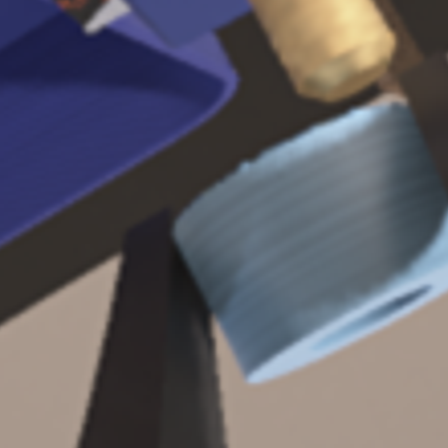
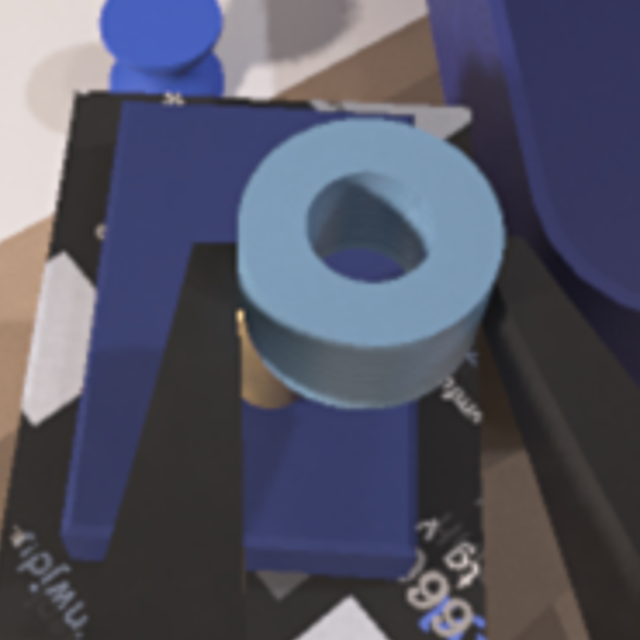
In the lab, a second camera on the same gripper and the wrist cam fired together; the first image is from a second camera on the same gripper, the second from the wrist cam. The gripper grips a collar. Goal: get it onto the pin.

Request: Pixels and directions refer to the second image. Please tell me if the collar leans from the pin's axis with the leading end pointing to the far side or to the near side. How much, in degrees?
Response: 0.0 deg
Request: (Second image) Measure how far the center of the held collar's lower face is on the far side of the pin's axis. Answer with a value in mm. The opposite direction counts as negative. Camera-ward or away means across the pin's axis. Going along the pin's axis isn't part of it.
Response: -3.6
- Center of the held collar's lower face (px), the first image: (293, 170)
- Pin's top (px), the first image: (356, 82)
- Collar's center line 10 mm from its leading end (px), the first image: (354, 286)
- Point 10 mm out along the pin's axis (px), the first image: (417, 190)
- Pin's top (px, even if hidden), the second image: (274, 281)
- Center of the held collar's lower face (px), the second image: (359, 299)
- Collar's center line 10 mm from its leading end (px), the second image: (367, 242)
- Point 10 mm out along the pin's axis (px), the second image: (275, 226)
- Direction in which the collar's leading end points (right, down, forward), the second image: [0.00, 0.50, 0.86]
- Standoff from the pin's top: 4.7 mm
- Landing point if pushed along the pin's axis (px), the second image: (355, 323)
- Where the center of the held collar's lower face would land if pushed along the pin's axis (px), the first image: (265, 119)
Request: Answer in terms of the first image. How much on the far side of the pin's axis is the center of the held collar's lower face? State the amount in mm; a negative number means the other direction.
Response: -3.7
